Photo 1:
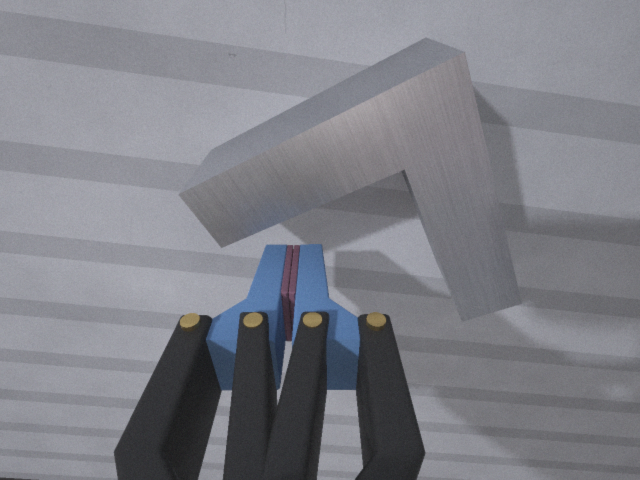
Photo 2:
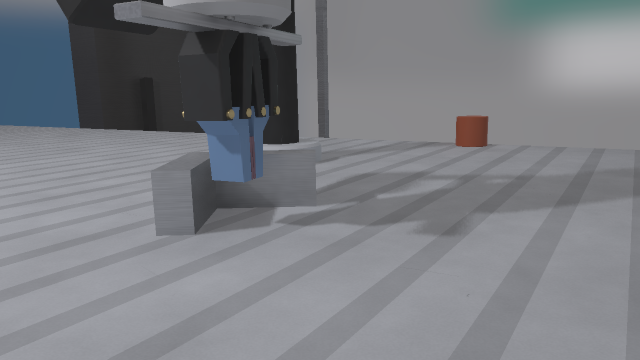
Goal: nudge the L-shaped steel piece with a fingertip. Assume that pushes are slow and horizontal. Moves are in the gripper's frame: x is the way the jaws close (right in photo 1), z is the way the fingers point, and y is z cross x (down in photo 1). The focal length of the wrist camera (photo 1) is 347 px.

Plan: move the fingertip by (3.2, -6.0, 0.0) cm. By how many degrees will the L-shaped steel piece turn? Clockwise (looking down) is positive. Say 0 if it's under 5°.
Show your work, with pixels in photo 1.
The push goes from (295, 268) to (415, 78).
In photo 1, it goes mostly up.
The center of mass is at (385, 178). Projected to the push's height, it's at (390, 193).
The push's line passes left of the center of mass.
Pushing up, left of the center of mass, turns it clockwise.
Answer: 38

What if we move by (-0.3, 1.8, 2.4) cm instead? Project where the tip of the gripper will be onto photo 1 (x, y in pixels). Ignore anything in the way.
(295, 266)

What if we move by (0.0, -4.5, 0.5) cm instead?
(288, 132)

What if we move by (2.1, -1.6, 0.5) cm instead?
(357, 221)

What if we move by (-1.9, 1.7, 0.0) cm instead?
(246, 304)

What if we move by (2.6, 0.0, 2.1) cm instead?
(365, 234)

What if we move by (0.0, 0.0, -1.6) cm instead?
(292, 302)

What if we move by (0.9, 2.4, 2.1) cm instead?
(323, 280)
